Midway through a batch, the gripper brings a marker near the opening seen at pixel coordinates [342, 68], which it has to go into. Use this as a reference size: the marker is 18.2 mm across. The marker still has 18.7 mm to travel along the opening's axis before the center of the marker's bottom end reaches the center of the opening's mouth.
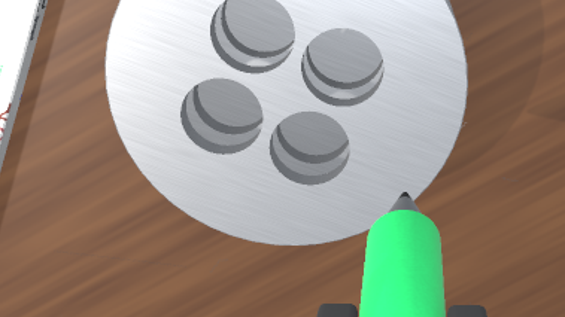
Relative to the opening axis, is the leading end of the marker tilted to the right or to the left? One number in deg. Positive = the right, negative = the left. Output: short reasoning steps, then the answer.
Leading end at (405, 194)
50 mm back along its center line: (402, 293)
If it were straight, that would be at (409, 293)
The difference has a component of 6.8 px to the left
At about 4.52 px/mm, that's 6.8 / 4.52 = 1.5 mm
Its back end leans asin(1.5 / 50) = 2° that way, so its leading end points to the right
=> +2

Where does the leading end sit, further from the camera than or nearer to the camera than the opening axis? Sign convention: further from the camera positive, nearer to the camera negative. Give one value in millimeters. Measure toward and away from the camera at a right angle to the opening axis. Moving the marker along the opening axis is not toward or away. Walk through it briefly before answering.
Leading end at (405, 194), opening at (342, 68)
Gap along the axis ≈ 18.7 mm
Pushed straight in, it lands at (403, 167)
Its miss has a component of 97.0 px further from the camera
Scale that way ≈ 3.19 px/mm
Offset = 97.0 / 3.19 = 30.4 mm
=> +30.4

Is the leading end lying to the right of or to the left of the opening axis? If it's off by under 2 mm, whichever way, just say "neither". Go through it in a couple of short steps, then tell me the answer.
Leading end at (405, 194), opening at (342, 68)
Gap along the axis ≈ 18.7 mm
Pushed straight in, it lands at (403, 167)
Its miss has a component of 65.2 px to the right
Scale that way ≈ 3.41 px/mm
Offset = 65.2 / 3.41 = 19.1 mm
=> Right
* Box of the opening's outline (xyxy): [301, 28, 383, 106]
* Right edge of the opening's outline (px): (383, 69)
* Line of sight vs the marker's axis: 26 degrees
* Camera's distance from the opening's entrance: 23.8 cm
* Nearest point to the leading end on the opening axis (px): (339, 88)
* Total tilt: 2 degrees
